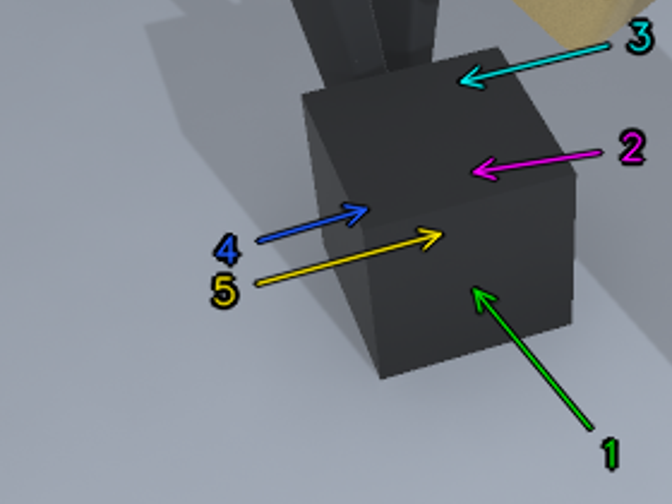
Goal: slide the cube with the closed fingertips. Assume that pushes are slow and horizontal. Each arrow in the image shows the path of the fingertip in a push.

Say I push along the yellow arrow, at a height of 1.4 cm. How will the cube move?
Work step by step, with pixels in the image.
The push goes from (257, 283) to (440, 234).
In the image, it goes mostly right.
The center of mass is at (439, 211). Projected to the push's height, it's at (442, 246).
The push's line passes above the center of mass.
Pushing right, above the center of mass, turns it clockwise.
Answer: It slides, and turns clockwise by about 25° (seen from above).
